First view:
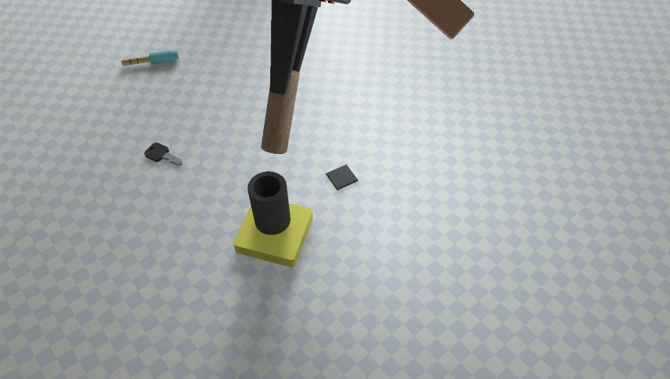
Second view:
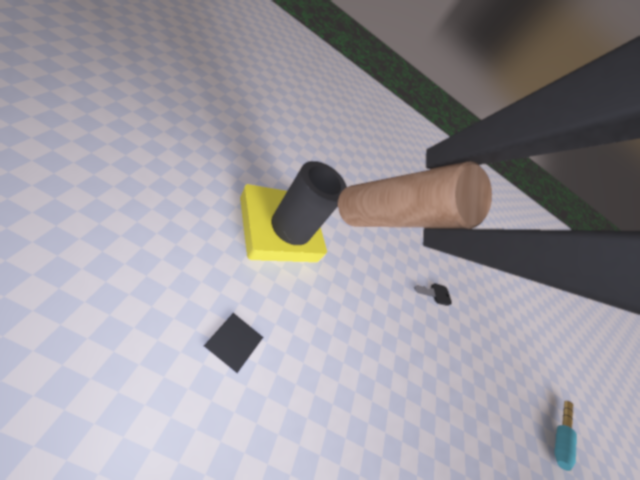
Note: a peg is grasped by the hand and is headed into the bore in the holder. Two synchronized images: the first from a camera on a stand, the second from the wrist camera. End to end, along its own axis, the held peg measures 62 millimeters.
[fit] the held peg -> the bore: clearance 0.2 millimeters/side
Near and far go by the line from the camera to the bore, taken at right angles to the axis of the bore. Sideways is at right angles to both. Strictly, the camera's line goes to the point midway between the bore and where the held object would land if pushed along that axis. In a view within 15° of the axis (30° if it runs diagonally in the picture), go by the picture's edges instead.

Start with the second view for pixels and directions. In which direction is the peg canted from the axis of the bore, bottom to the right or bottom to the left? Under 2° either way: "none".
Left
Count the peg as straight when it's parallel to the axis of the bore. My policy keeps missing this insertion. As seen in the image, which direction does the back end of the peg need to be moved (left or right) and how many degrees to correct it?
Left, 21 degrees
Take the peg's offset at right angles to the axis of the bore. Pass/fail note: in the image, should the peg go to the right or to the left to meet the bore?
To the left
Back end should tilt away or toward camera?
away
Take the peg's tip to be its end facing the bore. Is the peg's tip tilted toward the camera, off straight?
No.
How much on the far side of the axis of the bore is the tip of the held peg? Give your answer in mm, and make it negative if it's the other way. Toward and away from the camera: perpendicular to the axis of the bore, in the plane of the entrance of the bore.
-17.5
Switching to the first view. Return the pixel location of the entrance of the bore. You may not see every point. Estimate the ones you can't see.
(267, 186)
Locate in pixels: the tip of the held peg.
(273, 150)
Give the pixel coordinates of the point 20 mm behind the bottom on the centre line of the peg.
(277, 125)
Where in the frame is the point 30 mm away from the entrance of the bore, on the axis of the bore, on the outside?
(262, 160)
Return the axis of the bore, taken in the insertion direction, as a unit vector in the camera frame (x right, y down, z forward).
[0.00, 0.60, 0.80]
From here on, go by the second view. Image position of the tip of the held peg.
(354, 205)
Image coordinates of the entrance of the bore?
(325, 180)
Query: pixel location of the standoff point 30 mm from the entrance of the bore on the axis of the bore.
(354, 138)
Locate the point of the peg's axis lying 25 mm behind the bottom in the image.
(389, 202)
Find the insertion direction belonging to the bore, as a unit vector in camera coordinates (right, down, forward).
[-0.47, 0.53, 0.71]
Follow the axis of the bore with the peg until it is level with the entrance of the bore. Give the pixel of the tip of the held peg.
(342, 219)
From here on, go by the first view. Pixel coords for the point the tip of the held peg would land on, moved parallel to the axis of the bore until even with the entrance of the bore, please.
(275, 159)
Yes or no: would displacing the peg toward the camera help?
Yes
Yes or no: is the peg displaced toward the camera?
No
